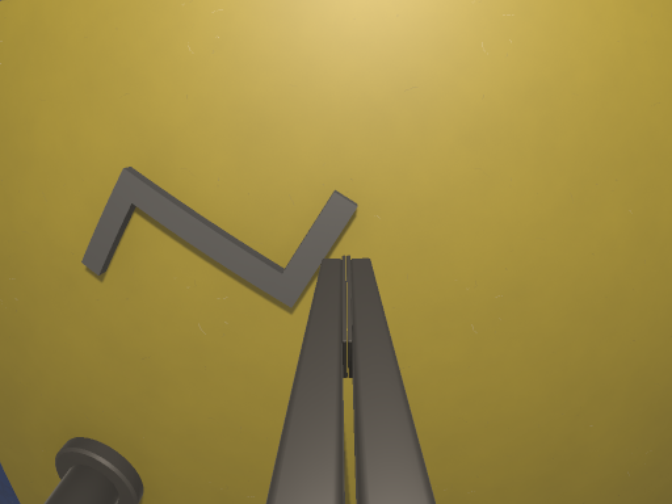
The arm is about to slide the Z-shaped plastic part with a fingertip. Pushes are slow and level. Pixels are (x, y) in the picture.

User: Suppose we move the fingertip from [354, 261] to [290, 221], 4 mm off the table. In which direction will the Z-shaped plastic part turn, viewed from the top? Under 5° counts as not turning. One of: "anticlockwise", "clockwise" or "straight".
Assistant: anticlockwise
